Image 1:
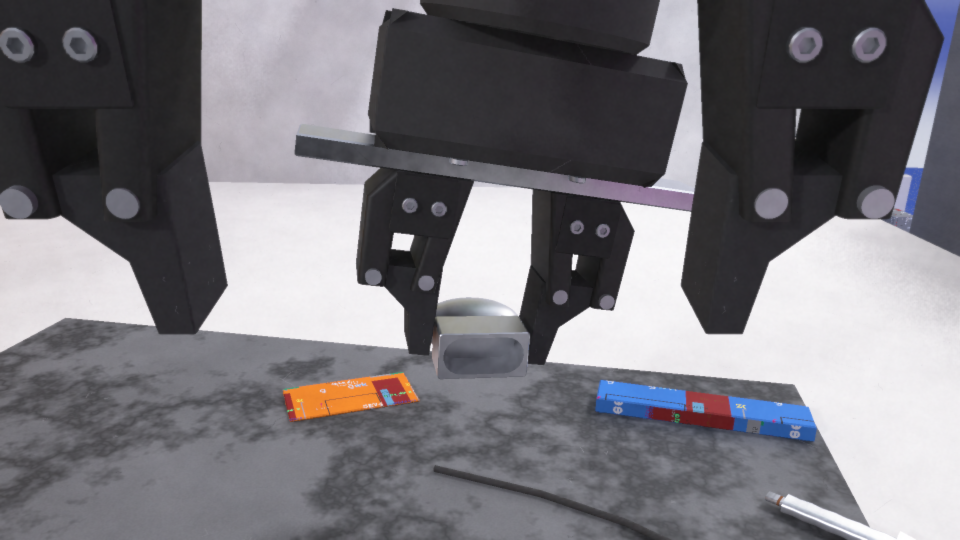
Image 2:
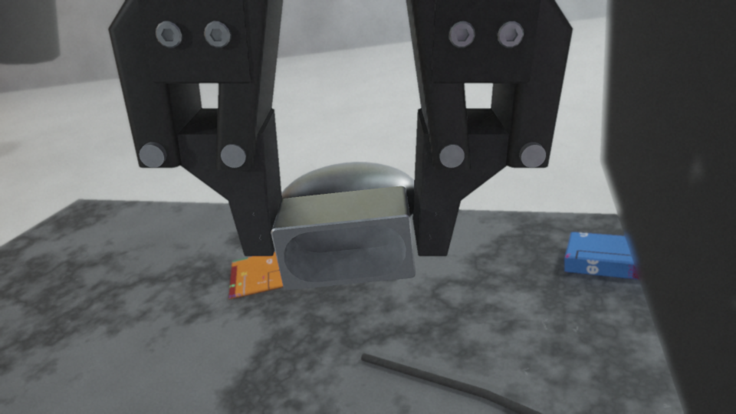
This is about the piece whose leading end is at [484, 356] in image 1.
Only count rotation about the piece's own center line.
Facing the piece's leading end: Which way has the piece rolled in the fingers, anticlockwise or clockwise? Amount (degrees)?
Anticlockwise, 6.7°
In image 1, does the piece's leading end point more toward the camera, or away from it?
Toward
